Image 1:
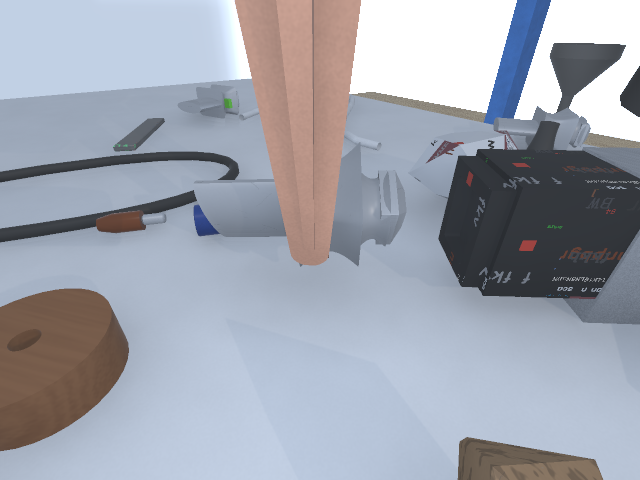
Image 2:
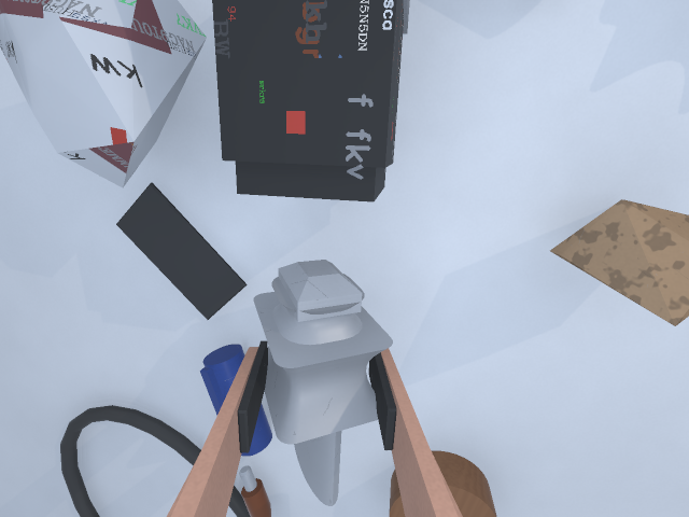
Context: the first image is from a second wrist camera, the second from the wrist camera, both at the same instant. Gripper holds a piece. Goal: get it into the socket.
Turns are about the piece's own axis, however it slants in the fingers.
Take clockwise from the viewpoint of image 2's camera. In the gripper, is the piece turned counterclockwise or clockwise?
Counterclockwise

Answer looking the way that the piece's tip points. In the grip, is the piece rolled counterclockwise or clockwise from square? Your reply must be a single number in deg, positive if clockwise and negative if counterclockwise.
+19
